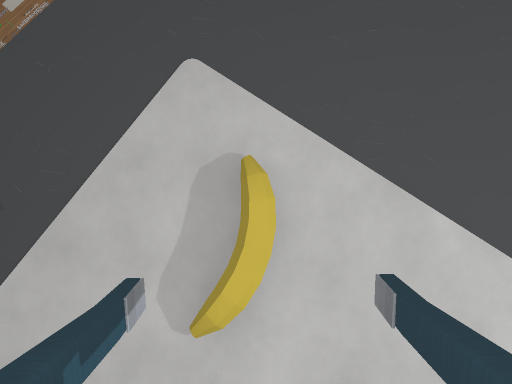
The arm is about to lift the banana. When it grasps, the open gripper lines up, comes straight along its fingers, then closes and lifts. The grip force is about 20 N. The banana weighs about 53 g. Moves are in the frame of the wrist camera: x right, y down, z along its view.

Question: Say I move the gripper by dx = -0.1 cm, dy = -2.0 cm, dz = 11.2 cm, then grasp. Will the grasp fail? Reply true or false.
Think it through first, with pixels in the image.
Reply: Open fingertips: [192, 223] and [322, 220]
Their height above the table: 0.6 cm
Way in: clear.
The fingers overlap it by 2.1 cm from their tips.
Width at the pads: 2.8 cm
Once gripped, the pads press on it about 5° from head-on.
Weight: about 53 g
Center of mass: [245, 247]
The pads can hold that.
Answer: false

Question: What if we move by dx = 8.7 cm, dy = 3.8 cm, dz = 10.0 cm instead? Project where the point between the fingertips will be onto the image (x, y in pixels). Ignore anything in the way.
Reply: [374, 301]

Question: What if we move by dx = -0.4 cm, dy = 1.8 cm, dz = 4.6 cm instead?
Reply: [252, 298]

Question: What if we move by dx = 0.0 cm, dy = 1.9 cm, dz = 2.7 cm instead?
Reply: [259, 311]

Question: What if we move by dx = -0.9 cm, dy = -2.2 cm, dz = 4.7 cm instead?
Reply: [243, 229]

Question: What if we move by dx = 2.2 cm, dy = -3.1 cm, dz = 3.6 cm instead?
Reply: [298, 215]

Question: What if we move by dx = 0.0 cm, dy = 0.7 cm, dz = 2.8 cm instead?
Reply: [259, 287]

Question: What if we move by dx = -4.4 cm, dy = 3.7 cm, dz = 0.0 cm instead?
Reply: [160, 375]

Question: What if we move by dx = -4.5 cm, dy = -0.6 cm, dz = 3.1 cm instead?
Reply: [176, 262]
